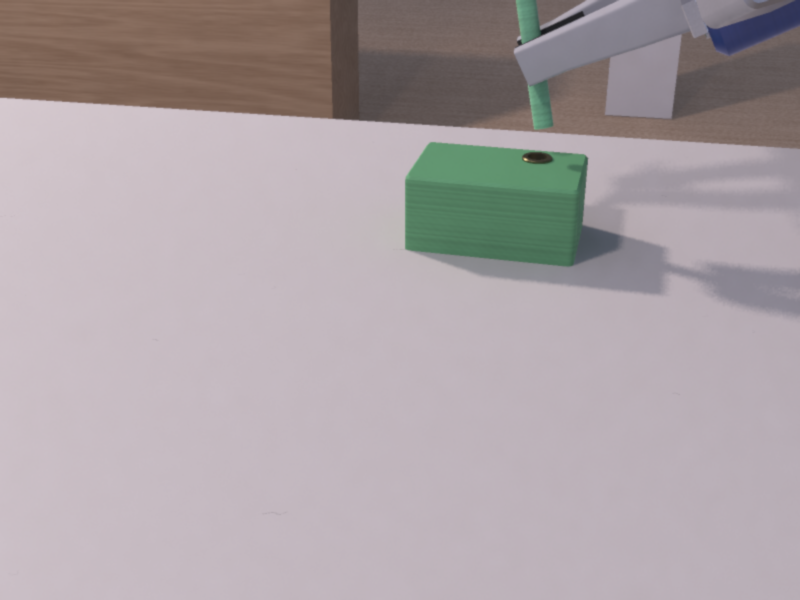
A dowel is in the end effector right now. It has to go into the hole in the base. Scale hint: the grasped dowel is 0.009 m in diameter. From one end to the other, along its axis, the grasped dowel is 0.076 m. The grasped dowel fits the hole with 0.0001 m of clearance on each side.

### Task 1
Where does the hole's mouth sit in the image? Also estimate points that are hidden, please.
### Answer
[537, 156]
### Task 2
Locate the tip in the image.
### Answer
[543, 127]
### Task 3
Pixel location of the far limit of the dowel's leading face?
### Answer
[544, 126]
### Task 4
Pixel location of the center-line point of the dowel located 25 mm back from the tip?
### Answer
[536, 72]
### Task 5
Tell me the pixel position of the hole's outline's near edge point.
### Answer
[537, 159]
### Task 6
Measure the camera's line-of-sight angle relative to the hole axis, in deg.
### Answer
71
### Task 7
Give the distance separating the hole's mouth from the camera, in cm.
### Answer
51.2 cm
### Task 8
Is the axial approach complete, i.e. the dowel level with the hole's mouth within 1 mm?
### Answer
No
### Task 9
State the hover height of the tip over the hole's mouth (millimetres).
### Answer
14.3
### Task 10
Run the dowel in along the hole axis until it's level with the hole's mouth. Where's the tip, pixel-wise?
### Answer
[541, 156]
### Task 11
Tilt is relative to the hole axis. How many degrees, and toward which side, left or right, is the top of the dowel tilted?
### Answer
12 degrees, left
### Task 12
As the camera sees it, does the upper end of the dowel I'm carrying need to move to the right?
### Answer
Yes
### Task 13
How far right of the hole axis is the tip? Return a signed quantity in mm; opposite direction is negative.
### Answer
2.2
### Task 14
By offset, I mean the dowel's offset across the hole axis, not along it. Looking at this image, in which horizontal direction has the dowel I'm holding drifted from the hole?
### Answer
To the right.
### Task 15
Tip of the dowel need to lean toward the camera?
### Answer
No
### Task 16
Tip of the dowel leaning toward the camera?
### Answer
Yes
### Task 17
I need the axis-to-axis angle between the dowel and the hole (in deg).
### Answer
15
